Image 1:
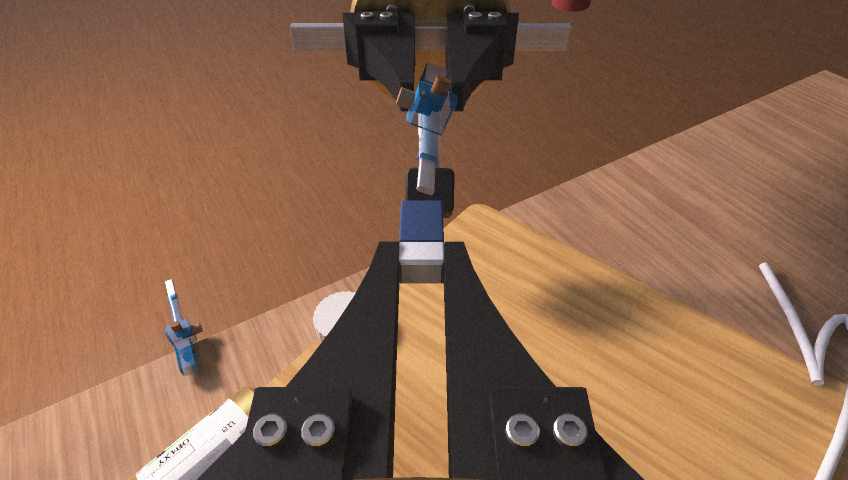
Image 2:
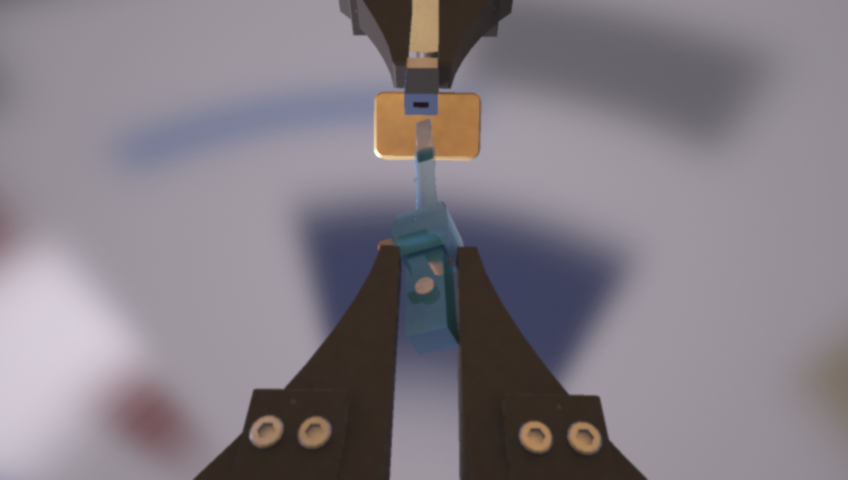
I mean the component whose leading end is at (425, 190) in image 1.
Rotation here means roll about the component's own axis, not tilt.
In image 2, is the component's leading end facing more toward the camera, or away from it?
Away
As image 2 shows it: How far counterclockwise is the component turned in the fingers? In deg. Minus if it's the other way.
+21
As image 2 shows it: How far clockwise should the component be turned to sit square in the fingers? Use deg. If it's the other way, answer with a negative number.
+21
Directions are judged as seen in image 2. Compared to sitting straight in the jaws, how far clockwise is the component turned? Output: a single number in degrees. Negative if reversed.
-21
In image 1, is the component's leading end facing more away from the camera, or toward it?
Toward
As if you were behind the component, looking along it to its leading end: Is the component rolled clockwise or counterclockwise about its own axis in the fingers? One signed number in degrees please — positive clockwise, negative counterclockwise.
-21
